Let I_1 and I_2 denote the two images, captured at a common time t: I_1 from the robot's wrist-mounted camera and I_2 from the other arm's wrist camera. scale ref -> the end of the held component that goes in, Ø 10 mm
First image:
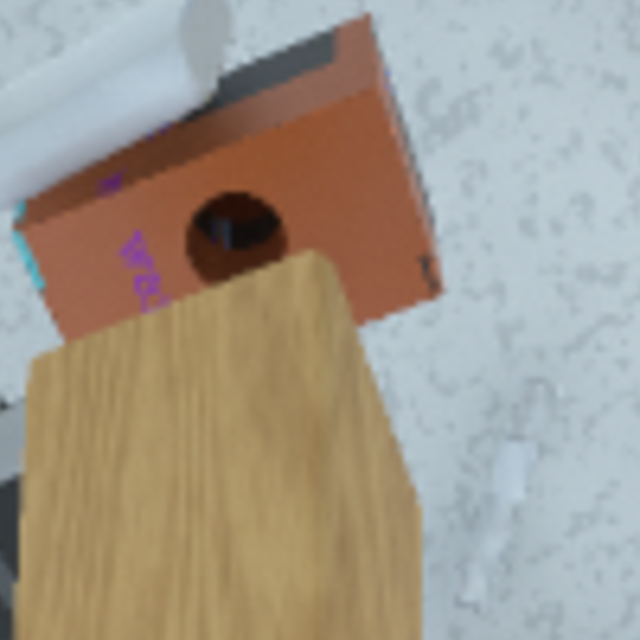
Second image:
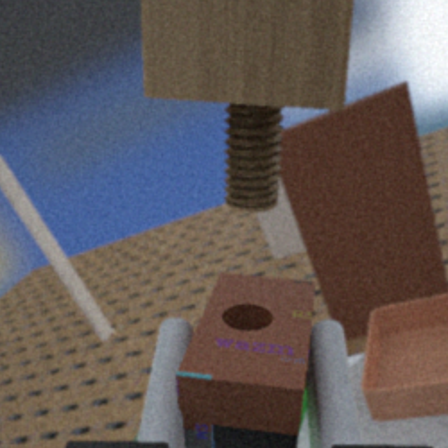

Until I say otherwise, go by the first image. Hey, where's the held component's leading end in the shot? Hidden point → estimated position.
(233, 349)
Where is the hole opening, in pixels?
(236, 243)
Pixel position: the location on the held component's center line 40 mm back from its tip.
(227, 578)
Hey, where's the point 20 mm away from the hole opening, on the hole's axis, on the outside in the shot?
(234, 330)
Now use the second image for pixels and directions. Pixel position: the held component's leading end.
(251, 203)
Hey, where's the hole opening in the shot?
(247, 316)
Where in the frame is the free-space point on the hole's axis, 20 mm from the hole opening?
(250, 225)
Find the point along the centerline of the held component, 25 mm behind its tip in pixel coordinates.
(256, 39)
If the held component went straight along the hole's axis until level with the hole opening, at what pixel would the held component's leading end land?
(247, 316)
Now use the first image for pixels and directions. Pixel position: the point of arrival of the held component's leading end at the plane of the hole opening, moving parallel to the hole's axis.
(236, 243)
